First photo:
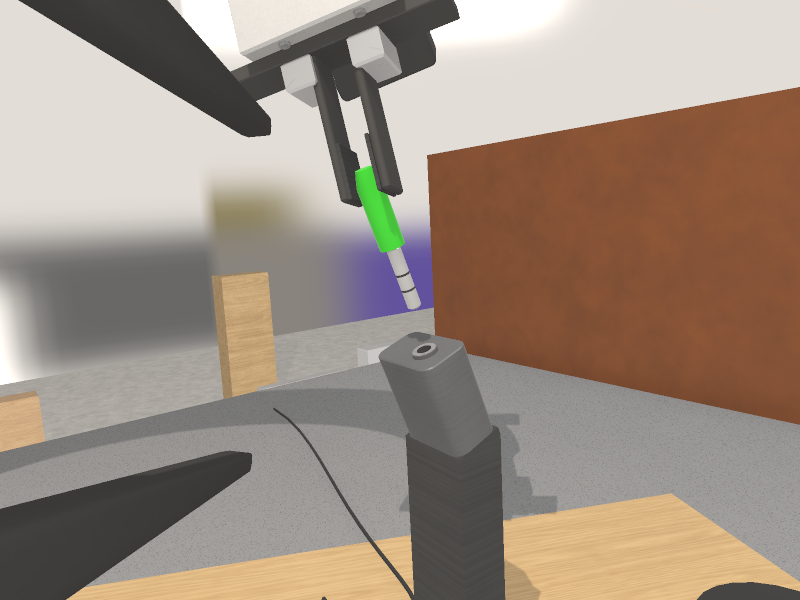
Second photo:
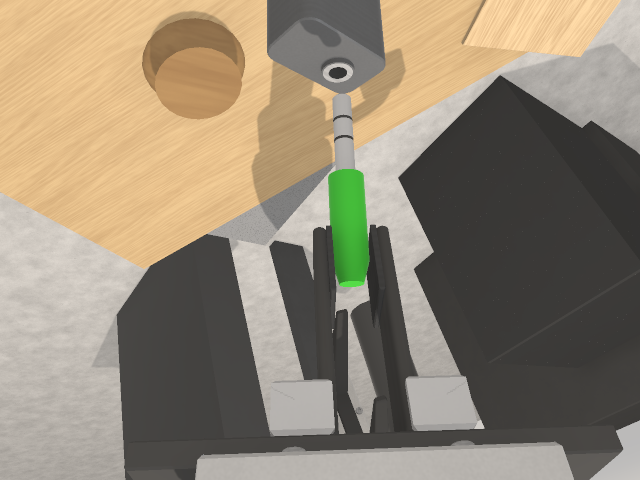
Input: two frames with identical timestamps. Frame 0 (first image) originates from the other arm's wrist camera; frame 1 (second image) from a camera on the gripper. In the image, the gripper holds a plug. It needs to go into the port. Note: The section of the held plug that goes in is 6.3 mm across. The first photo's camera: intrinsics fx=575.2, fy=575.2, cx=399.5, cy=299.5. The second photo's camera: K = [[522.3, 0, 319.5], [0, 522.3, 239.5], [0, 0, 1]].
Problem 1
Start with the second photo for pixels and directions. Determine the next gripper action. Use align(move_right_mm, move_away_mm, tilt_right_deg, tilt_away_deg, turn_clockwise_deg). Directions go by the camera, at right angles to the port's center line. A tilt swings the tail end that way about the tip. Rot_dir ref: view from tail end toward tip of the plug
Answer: align(-0.8, 9.2, 0, 0, 0)
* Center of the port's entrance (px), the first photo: (424, 349)
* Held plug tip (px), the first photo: (415, 307)
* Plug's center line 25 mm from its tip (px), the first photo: (396, 257)
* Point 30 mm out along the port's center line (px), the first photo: (401, 289)
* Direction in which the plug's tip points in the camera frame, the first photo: [0.34, 0.88, 0.34]
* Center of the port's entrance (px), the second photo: (337, 73)
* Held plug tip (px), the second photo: (341, 97)
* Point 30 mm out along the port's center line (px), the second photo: (341, 145)
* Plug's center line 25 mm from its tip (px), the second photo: (345, 163)
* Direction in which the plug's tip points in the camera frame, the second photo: [-0.03, -0.94, 0.33]
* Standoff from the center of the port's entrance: 17 mm
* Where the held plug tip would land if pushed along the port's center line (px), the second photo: (339, 56)
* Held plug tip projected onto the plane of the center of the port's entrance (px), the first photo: (427, 339)
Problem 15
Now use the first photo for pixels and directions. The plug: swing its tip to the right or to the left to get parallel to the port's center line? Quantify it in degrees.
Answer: 0°
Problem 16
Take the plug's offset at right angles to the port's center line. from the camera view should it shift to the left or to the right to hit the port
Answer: to the left
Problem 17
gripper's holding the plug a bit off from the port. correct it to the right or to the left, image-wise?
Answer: to the left
